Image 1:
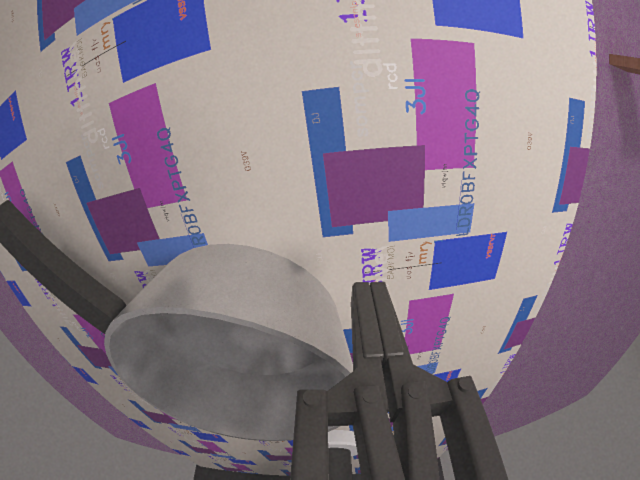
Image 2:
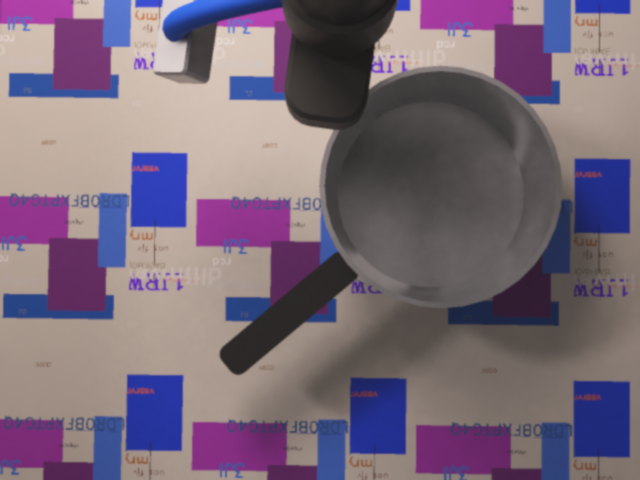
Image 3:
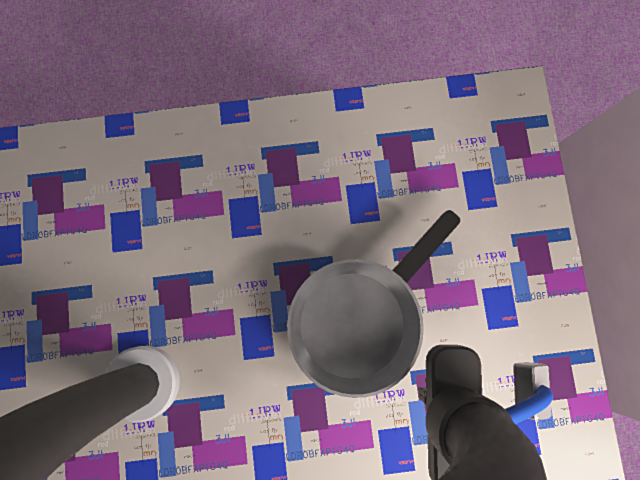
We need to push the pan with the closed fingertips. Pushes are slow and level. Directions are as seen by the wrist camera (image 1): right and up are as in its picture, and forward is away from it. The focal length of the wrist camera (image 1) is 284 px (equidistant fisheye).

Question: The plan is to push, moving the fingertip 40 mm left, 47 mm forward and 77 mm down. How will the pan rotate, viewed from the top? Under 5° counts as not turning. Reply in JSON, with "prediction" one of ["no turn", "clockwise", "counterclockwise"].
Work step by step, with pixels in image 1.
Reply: The push goes from (367, 294) to (285, 398).
In image 1, it goes mostly down.
The center of mass is at (230, 344). Projected to the push's height, it's at (220, 382).
The push's line passes right of the center of mass.
Pushing down, right of the center of mass, turns it clockwise.
Answer: {"prediction": "clockwise"}

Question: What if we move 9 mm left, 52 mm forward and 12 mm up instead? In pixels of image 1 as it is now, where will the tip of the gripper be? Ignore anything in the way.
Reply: (336, 256)

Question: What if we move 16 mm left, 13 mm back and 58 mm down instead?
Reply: (327, 434)

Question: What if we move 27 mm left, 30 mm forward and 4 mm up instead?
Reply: (302, 275)

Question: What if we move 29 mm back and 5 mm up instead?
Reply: (384, 295)
